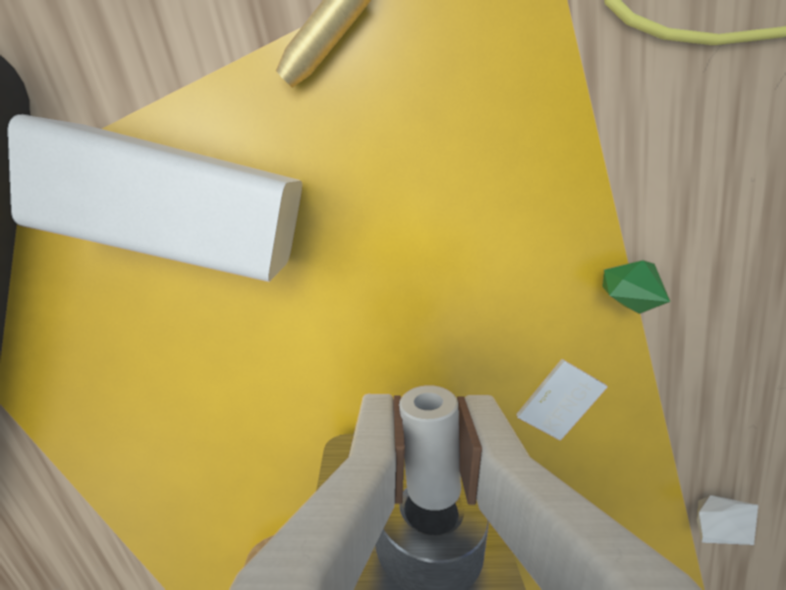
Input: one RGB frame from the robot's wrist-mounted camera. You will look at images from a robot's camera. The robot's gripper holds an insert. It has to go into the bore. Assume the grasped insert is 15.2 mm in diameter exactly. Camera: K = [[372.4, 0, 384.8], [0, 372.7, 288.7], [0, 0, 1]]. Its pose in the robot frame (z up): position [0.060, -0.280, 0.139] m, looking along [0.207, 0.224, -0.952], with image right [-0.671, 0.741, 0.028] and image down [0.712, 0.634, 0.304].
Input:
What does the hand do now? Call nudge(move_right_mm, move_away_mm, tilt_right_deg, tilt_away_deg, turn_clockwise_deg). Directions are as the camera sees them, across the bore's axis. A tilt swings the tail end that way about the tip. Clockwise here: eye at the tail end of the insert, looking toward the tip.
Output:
nudge(-0.3, -0.2, 6, 2, 0)
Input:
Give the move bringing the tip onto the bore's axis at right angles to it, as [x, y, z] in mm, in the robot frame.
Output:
[0.2, -0.2, 0.1]
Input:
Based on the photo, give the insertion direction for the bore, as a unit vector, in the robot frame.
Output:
[0.75, 0.66, 0.00]
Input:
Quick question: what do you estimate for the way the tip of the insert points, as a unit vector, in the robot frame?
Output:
[0.68, 0.74, -0.01]
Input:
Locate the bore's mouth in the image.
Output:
(431, 506)
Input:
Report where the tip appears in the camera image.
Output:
(433, 486)
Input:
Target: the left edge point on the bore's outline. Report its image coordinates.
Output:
(404, 501)
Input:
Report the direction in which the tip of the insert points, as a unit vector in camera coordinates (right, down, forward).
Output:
[0.09, 0.94, 0.32]
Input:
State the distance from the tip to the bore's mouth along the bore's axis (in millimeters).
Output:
7.0
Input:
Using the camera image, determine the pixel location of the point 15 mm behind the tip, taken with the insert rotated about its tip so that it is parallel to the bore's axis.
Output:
(436, 443)
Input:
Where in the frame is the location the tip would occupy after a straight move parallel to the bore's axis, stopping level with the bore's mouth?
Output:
(432, 505)
